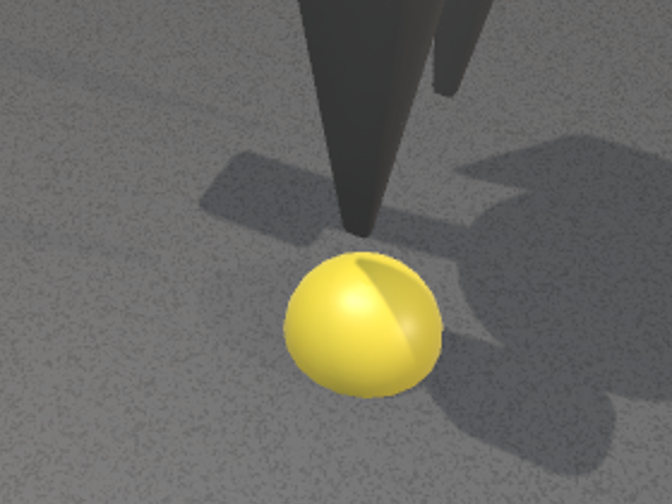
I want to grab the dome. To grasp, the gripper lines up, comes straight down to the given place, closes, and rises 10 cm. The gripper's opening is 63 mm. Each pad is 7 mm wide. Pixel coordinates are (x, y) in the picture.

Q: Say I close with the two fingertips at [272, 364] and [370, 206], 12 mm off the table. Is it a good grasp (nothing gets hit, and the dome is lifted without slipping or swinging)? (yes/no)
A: no
